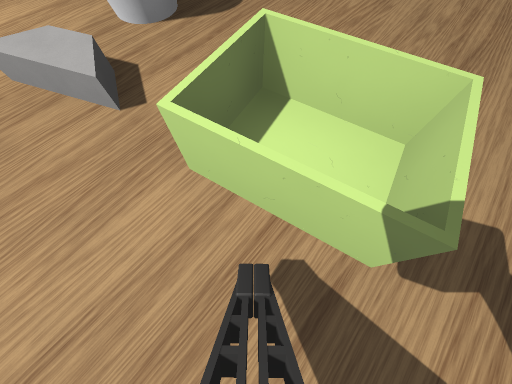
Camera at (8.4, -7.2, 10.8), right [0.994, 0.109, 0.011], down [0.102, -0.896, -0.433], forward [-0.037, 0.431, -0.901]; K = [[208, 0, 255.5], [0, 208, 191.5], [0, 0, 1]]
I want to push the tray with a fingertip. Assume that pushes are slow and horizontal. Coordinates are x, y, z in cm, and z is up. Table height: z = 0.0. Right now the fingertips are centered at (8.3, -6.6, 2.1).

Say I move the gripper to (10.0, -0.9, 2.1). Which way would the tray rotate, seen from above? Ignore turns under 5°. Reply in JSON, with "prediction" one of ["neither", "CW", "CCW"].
{"prediction": "neither"}
